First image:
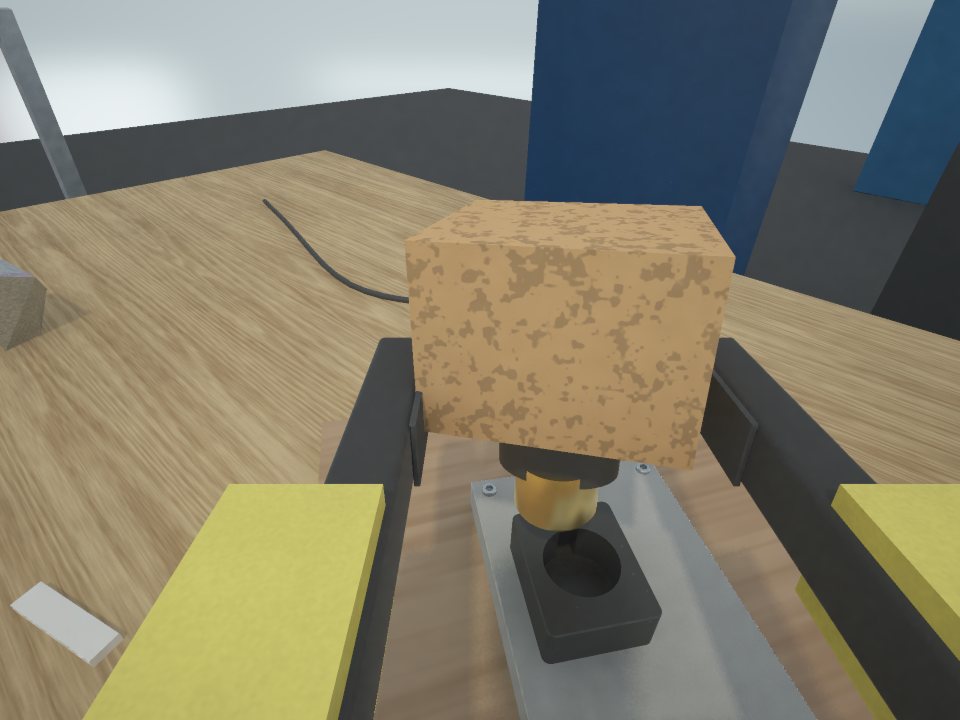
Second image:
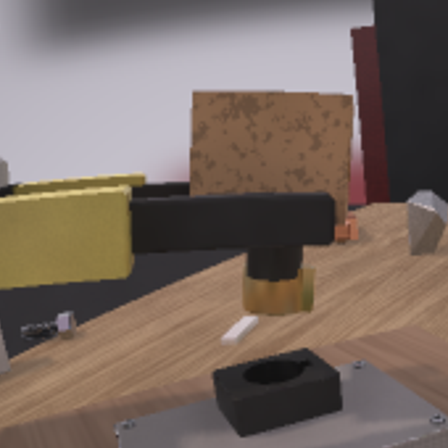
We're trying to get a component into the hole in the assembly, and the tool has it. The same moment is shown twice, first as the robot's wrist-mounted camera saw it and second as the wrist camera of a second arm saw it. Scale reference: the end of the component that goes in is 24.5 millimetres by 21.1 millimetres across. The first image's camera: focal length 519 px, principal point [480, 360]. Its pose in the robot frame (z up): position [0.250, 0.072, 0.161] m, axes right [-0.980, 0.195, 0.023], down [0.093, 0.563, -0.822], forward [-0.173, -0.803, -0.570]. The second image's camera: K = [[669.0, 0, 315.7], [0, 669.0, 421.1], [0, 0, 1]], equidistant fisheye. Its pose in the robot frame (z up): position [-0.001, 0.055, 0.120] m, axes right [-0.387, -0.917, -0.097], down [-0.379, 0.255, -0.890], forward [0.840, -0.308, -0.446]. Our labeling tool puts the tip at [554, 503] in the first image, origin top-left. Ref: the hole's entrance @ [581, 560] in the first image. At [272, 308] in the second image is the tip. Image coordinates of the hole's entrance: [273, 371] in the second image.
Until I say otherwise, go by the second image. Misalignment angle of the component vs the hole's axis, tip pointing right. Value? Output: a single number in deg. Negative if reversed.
-9

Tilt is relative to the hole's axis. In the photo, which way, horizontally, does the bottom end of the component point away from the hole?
Left

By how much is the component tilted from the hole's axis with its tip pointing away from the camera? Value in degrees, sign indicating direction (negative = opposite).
-3

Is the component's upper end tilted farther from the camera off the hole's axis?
yes

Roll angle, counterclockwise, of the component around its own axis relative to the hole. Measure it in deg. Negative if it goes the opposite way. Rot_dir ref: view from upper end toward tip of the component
-27

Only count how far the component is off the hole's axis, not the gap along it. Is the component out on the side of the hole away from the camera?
Yes

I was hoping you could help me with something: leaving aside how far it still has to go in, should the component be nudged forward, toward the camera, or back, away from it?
forward
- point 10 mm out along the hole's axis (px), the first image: [586, 537]
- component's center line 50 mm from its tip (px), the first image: [566, 323]
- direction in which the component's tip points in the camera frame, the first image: [0.01, 0.90, 0.43]
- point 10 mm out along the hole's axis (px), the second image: [270, 344]
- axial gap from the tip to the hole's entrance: 19.5 mm
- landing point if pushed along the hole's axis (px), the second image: [279, 361]
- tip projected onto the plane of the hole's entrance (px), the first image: [547, 549]
